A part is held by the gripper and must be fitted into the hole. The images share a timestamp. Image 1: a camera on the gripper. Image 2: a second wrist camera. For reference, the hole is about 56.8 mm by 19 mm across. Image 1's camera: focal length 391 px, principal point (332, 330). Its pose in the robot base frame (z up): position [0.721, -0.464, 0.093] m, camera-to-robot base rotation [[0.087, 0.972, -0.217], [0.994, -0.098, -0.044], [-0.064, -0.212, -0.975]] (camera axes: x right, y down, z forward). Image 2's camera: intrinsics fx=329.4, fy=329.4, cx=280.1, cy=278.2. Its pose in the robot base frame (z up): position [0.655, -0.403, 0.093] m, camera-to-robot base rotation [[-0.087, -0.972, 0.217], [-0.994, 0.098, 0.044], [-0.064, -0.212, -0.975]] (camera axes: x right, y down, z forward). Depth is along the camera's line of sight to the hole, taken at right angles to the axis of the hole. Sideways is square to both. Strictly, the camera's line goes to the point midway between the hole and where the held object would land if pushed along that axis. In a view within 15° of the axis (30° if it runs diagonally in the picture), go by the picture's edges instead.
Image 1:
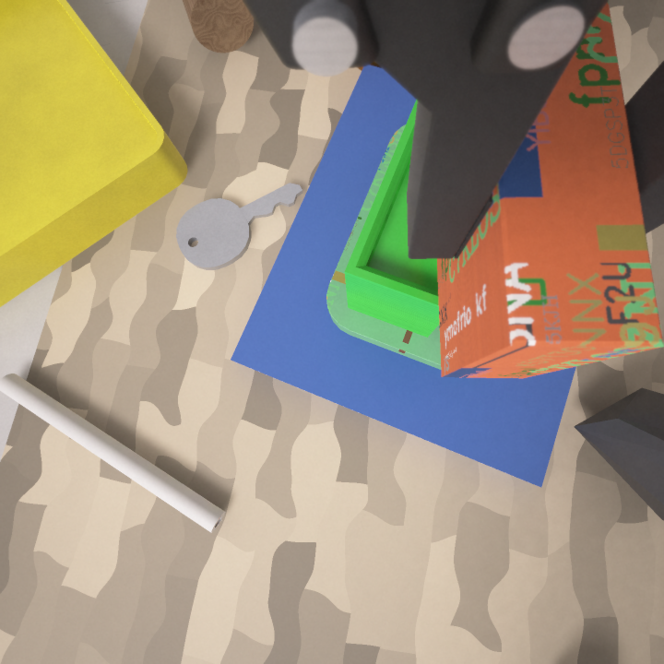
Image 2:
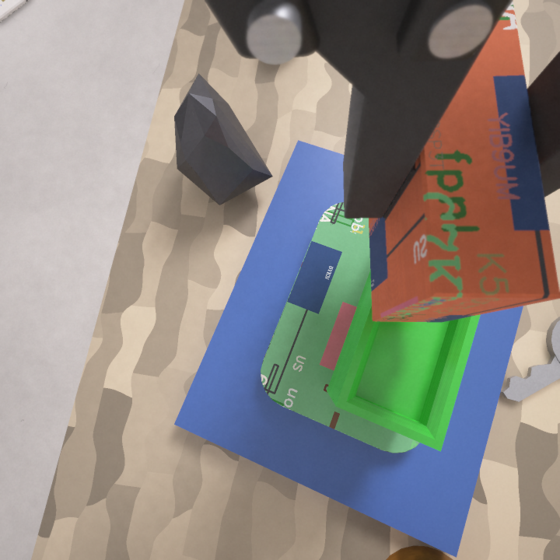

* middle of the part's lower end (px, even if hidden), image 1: (474, 260)
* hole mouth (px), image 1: (441, 176)
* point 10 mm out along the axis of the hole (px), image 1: (450, 150)
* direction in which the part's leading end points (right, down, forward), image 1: [0.06, 0.21, 0.98]
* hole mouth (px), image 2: (425, 308)
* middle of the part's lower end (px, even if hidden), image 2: (400, 222)
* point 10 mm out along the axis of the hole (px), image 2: (440, 303)
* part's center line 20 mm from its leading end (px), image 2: (426, 187)
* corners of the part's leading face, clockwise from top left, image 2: (366, 136), (423, 135), (438, 320), (373, 319)
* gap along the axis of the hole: 2.7 mm
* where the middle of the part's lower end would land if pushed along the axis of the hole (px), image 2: (397, 225)
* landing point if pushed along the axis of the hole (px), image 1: (470, 264)
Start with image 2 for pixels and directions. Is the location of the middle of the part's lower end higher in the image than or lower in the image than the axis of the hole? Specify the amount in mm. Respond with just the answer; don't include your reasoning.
23.9 mm higher
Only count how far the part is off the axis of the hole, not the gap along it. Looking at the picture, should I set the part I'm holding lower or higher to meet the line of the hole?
lower
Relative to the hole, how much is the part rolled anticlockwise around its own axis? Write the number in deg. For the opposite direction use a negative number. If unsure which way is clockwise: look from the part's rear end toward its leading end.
20.9
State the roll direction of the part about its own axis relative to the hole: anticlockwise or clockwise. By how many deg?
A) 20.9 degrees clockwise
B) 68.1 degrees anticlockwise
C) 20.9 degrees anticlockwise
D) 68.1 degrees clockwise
C
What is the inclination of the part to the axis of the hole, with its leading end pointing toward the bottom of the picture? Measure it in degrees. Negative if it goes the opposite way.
0.0
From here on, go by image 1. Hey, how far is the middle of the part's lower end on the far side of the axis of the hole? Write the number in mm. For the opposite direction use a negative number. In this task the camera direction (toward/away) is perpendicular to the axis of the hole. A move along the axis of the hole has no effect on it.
-18.6
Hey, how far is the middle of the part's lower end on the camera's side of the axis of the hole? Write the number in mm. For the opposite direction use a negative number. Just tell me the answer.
18.6
